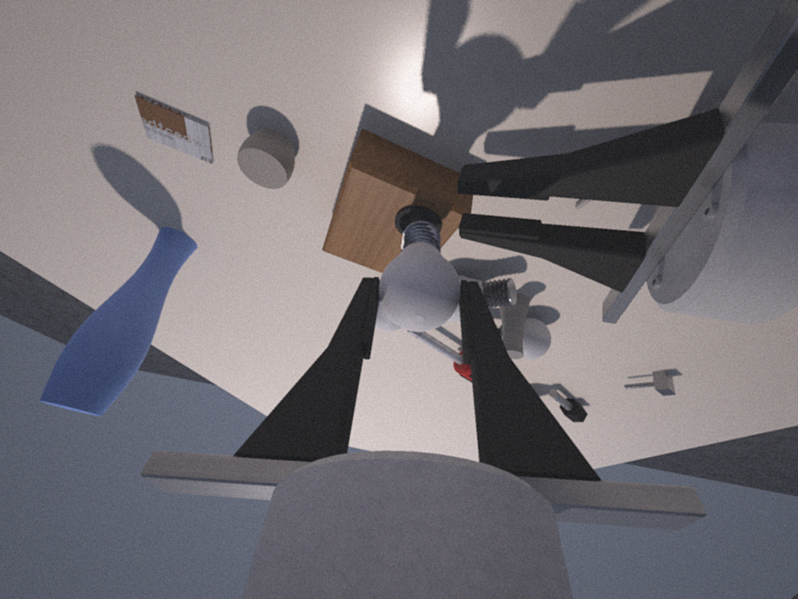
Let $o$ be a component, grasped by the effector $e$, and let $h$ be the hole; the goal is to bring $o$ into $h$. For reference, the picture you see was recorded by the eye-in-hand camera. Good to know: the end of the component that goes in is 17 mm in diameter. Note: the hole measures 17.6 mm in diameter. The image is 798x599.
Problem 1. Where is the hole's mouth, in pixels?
[417, 225]
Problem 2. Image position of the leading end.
[421, 236]
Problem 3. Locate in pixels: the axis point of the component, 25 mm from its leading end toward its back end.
[420, 272]
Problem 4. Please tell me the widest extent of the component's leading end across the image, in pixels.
35
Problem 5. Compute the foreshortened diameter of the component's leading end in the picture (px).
29
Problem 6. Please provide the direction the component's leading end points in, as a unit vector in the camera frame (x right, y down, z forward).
[0.07, -0.69, 0.72]
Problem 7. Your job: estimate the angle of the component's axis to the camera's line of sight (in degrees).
34
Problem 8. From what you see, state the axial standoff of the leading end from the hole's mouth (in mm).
8.7
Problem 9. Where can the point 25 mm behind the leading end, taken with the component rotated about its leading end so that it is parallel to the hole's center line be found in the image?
[411, 283]
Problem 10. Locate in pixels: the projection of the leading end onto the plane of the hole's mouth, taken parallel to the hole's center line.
[424, 221]
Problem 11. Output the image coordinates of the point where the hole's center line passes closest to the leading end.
[414, 239]
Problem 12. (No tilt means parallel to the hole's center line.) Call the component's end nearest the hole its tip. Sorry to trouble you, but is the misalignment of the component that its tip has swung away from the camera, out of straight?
Yes
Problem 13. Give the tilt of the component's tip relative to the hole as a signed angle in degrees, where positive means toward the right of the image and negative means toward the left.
-5°
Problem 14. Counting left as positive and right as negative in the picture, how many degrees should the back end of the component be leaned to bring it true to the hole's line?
5°
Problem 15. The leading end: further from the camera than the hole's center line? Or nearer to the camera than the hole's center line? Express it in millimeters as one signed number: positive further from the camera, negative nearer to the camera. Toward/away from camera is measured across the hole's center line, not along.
-3.5
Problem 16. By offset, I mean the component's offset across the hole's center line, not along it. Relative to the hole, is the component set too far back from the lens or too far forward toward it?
Too far forward toward the lens, 3.5 mm.
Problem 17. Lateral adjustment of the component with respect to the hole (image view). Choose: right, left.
Left
